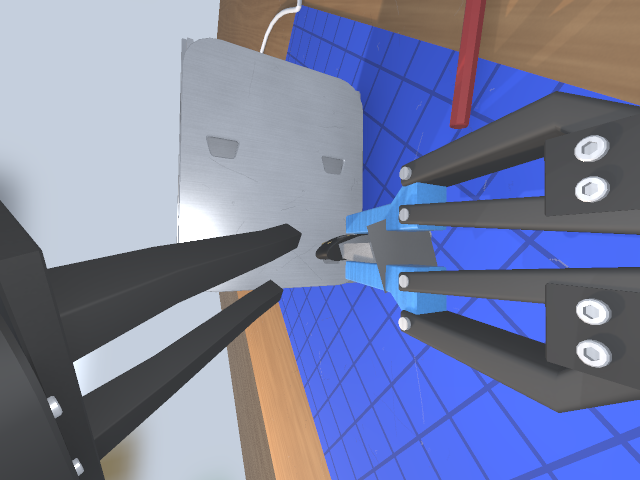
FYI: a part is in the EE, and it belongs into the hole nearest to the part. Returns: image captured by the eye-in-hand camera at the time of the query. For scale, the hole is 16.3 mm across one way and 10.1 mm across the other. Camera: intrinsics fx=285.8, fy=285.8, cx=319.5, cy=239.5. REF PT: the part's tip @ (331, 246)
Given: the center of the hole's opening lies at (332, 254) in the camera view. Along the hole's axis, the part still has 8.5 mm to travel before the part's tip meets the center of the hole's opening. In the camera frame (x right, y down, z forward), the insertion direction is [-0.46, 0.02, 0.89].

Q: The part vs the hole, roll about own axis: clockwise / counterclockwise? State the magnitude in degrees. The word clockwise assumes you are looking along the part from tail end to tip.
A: 19° counterclockwise
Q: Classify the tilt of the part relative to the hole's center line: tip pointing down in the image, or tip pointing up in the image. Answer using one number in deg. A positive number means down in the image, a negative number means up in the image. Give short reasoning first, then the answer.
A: Tip at (331, 246)
50 mm back along its center line: (385, 247)
If it were straight, that would be at (385, 247)
The difference has a component of 0.0 px down in the image
At about 2.18 px/mm, that's 0.0 / 2.18 = 0.0 mm
Its tail end leans asin(0.0 / 50) = 0° that way
Answer: 0
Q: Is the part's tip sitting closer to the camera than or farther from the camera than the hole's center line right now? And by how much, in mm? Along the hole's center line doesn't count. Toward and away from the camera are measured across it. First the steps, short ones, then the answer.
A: Tip at (331, 246), hole at (332, 254)
Gap along the axis ≈ 8.5 mm
Pushed straight in, it lands at (325, 246)
Its miss has a component of 7.8 px closer to the camera
Scale that way ≈ 1.36 px/mm
Offset = 7.8 / 1.36 = 5.7 mm
Answer: 5.7 mm closer
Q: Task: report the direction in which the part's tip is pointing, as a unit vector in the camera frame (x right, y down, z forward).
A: [-0.46, 0.02, 0.89]
